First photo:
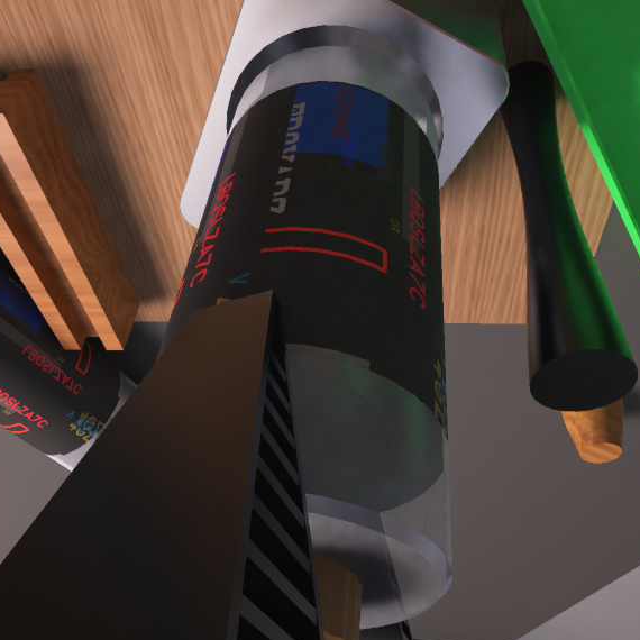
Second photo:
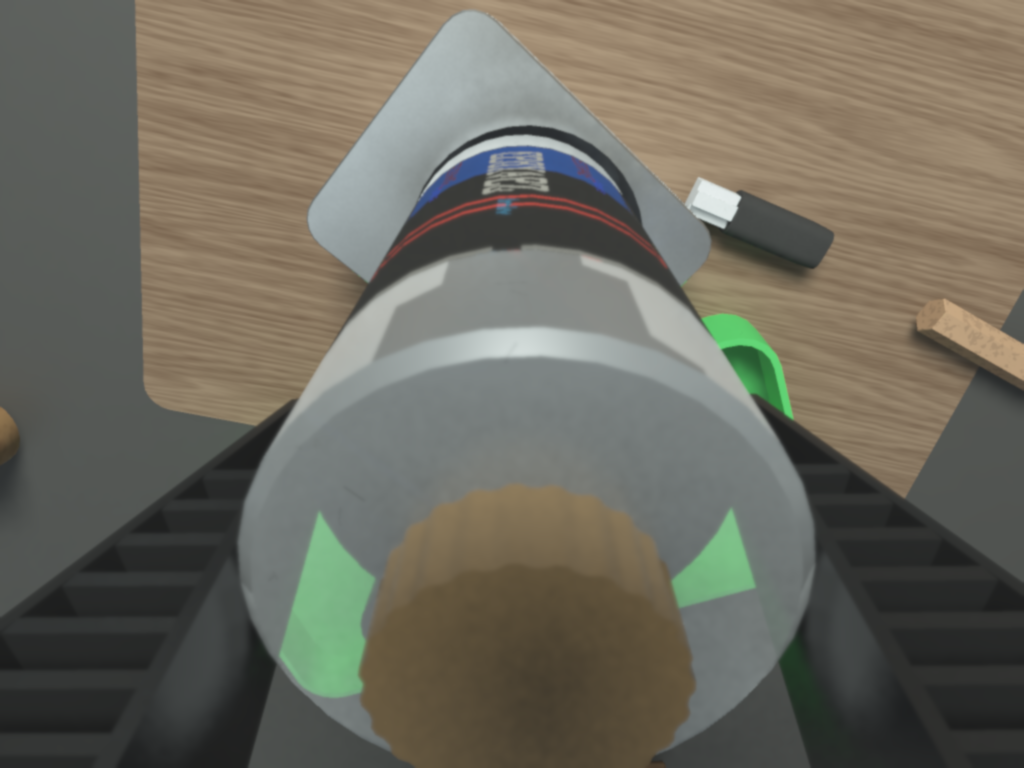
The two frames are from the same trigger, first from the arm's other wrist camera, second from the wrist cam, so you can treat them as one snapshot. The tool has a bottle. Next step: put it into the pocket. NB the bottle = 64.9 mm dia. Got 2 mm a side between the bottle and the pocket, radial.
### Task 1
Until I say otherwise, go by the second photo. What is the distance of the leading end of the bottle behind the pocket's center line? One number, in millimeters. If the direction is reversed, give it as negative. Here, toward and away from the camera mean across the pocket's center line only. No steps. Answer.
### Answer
0.0
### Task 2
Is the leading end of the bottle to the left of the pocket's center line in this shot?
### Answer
yes
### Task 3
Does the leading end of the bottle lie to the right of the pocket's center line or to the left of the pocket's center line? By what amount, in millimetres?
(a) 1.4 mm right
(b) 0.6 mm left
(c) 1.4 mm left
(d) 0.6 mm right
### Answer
c
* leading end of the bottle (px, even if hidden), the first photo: (333, 149)
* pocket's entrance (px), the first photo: (333, 141)
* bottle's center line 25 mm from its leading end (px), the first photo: (327, 197)
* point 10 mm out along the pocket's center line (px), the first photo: (330, 159)
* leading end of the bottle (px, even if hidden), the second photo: (521, 251)
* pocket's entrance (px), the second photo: (526, 248)
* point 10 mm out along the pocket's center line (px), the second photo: (526, 258)
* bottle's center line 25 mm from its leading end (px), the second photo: (521, 278)
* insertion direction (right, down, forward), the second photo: [0.01, -0.45, 0.89]
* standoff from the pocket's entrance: 2.7 mm
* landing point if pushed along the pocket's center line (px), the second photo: (521, 248)
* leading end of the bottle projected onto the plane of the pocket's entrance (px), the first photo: (334, 145)
